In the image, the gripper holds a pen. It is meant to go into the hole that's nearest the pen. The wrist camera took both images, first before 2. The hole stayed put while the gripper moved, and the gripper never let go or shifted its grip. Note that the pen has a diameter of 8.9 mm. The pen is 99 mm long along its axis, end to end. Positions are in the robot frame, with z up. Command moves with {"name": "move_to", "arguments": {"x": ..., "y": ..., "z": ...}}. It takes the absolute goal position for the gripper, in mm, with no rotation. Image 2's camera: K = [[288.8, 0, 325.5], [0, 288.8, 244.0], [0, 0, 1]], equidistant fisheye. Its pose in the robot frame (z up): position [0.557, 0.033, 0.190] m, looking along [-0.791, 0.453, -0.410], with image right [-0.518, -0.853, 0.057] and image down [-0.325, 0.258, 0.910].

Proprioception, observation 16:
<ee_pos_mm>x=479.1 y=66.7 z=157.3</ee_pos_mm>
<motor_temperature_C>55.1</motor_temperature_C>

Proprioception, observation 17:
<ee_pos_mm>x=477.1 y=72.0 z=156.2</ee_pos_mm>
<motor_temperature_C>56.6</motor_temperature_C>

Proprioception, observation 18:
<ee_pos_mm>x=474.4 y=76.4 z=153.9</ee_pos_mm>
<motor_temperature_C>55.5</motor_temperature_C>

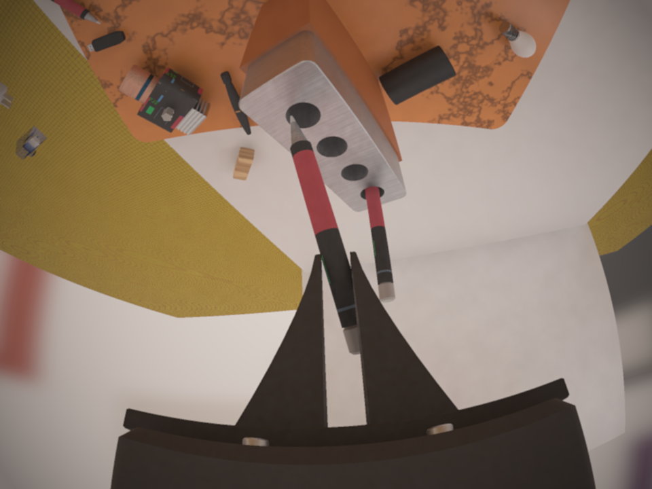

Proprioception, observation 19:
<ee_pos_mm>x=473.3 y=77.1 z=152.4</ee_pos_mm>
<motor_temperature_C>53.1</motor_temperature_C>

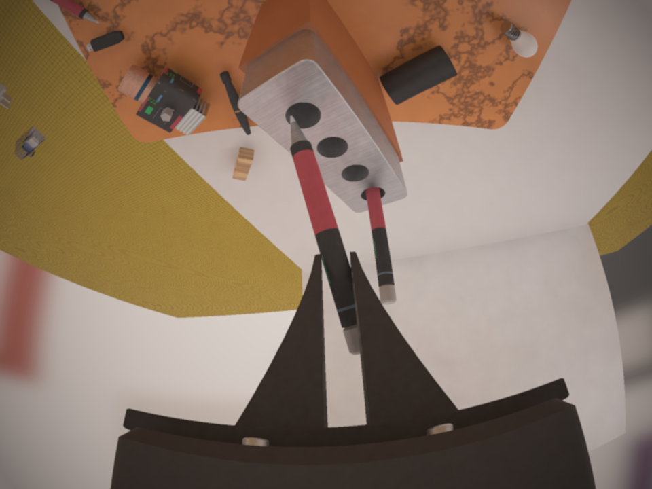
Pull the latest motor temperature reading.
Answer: 53.1 C
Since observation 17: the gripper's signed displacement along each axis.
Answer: x=-3.8 y=5.1 z=-3.8
